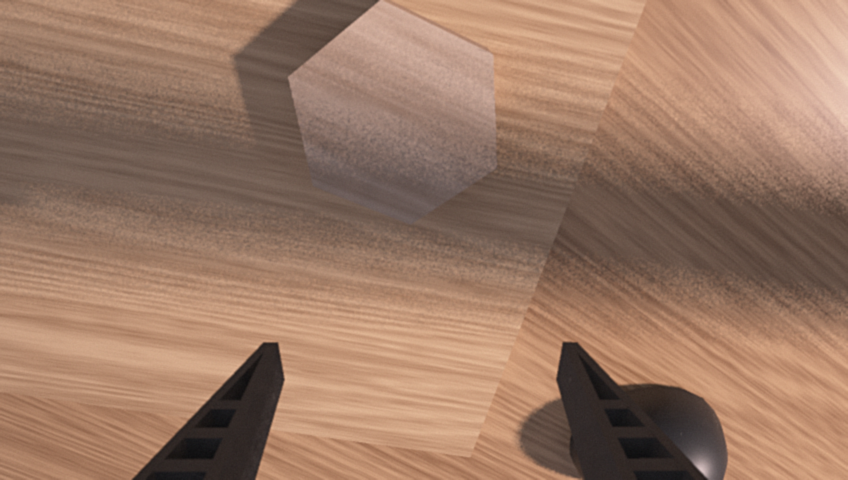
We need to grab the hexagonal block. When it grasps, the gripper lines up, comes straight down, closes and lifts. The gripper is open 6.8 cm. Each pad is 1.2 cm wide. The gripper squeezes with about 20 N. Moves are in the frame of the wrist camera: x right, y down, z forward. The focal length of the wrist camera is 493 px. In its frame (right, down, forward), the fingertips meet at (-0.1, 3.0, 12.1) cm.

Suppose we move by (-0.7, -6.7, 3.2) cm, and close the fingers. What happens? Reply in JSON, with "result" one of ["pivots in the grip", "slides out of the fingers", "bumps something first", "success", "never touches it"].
{"result": "success"}
